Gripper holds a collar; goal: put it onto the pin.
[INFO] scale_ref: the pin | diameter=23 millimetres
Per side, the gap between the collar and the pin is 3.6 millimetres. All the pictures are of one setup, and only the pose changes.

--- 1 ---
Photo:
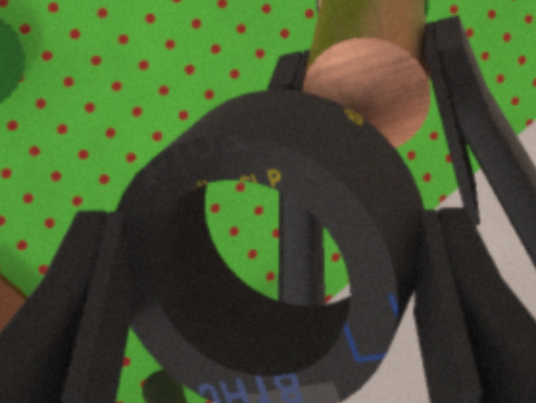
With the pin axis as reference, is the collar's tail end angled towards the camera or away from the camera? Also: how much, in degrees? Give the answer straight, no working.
4° towards
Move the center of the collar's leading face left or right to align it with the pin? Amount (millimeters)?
10 mm right
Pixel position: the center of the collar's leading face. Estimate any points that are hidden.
(293, 219)
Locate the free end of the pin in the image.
(366, 97)
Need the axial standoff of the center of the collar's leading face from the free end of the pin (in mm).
28

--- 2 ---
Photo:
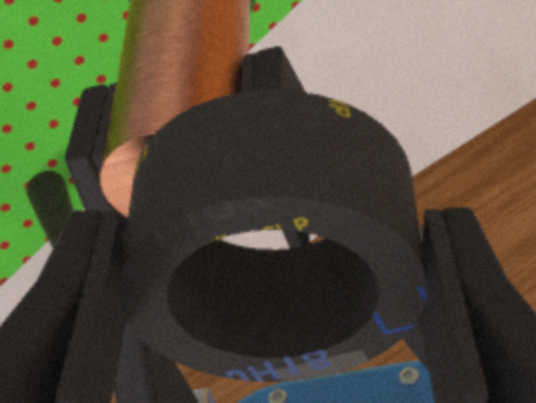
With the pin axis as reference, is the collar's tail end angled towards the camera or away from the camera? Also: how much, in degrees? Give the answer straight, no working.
0°
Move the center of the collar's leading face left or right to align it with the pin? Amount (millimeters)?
16 mm left
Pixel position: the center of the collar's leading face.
(273, 188)
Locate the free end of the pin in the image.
(173, 183)
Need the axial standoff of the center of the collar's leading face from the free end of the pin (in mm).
3

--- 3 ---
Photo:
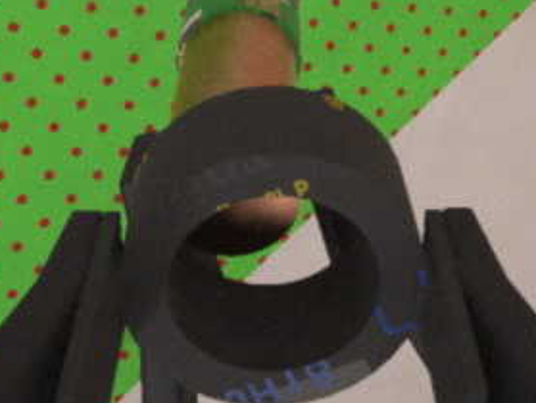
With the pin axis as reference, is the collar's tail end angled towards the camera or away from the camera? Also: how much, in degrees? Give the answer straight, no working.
0°
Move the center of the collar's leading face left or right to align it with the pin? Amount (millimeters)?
6 mm left
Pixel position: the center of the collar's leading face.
(269, 206)
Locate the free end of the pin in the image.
(229, 197)
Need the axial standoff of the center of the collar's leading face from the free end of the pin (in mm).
2

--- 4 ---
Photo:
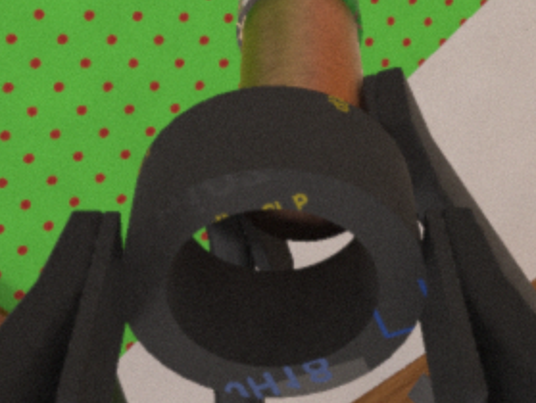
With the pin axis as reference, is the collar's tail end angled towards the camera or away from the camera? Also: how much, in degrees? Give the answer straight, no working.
1° away
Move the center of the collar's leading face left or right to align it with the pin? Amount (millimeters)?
5 mm right
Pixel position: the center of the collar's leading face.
(273, 199)
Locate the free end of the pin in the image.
(306, 186)
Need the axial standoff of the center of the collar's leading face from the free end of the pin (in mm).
2

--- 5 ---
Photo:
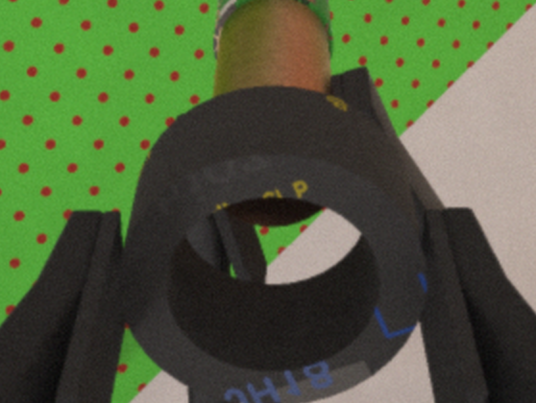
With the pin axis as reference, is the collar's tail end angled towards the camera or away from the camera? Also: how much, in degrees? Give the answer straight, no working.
0°
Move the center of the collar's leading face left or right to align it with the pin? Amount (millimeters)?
0 mm
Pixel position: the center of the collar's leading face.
(273, 206)
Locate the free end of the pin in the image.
(273, 169)
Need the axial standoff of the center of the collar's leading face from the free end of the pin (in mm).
11

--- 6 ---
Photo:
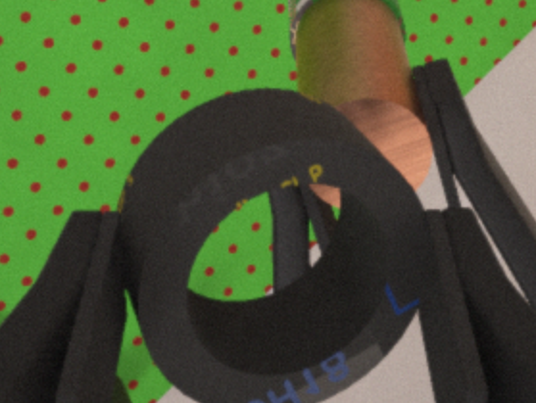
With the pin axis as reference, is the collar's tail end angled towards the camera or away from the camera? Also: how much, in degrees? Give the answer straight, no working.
5° towards
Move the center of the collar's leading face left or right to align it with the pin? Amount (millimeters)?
20 mm right
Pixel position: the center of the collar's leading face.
(251, 216)
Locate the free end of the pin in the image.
(366, 156)
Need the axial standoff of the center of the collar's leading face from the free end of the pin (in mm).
18

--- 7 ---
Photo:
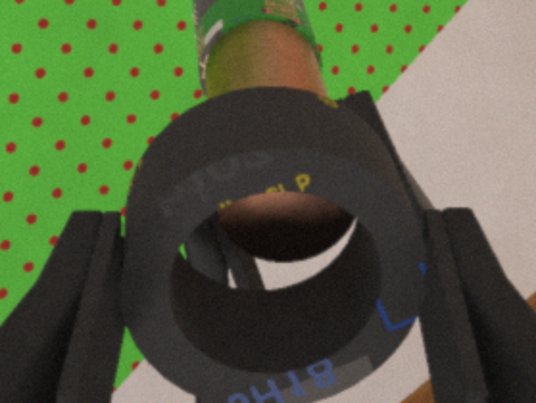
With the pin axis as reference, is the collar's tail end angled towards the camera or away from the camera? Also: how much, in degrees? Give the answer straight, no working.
3° towards
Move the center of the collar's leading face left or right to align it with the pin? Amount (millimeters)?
4 mm right
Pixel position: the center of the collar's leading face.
(264, 209)
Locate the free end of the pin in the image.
(289, 204)
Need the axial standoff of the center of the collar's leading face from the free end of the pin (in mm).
3

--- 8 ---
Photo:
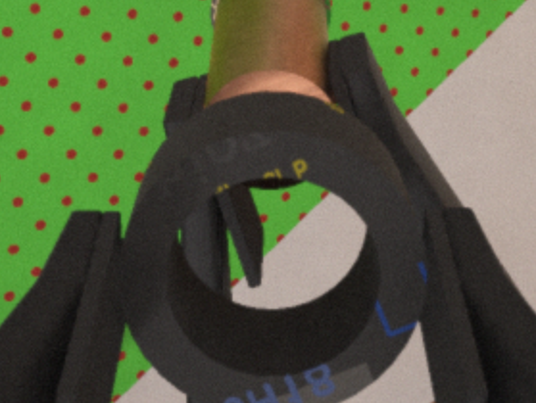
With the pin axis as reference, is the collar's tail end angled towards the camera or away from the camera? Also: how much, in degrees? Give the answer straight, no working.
12° towards
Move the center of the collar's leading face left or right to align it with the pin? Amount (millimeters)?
0 mm
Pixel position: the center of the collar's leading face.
(272, 221)
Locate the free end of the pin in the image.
(270, 131)
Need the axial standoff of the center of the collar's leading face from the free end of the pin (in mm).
13
